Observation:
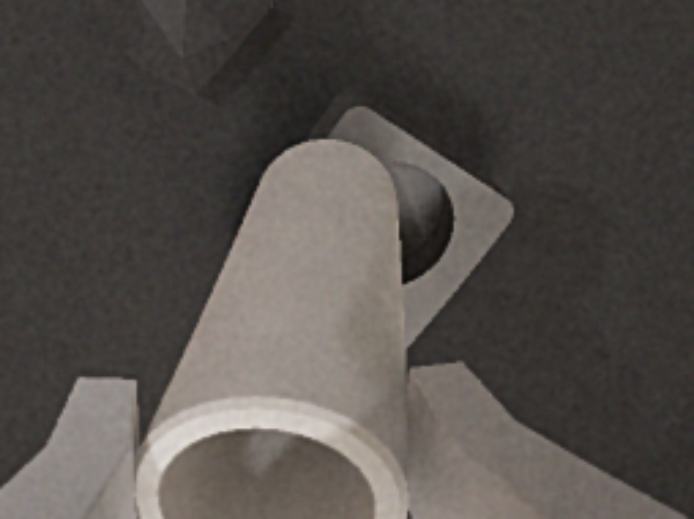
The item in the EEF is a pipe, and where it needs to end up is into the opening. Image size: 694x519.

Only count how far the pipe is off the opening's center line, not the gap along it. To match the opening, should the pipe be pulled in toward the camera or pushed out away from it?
Pushed out

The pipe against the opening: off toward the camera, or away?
toward the camera

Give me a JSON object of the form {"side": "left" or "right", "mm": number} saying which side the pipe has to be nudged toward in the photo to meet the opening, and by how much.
{"side": "right", "mm": 14}

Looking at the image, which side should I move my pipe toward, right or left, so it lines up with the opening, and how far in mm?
Right, 14 mm

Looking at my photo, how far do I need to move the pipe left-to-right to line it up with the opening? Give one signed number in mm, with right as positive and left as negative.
+14 mm

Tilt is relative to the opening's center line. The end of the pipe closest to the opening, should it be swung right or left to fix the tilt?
It should be swung left.

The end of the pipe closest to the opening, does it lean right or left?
It leans right.
